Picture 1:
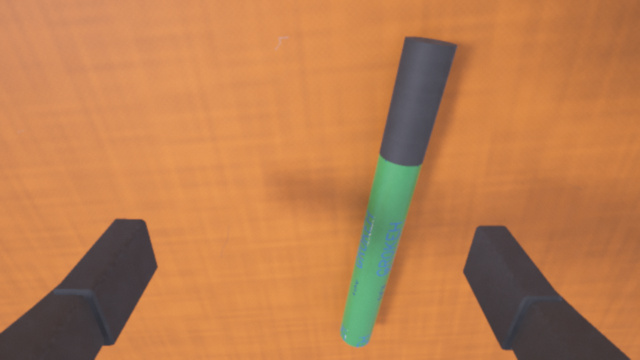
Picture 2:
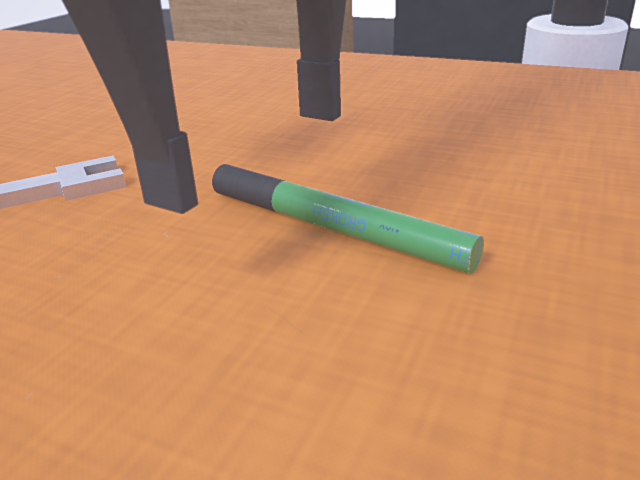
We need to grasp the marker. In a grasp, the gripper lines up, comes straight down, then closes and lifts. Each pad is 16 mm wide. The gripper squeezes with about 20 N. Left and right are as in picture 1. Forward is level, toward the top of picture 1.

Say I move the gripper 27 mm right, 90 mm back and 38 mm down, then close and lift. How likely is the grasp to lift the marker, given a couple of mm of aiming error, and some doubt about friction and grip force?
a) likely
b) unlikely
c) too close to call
a

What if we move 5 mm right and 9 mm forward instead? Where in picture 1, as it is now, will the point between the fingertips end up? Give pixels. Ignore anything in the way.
[329, 222]

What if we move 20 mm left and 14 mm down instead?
[251, 219]

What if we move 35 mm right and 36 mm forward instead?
[457, 129]

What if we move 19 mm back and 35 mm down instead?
[313, 225]
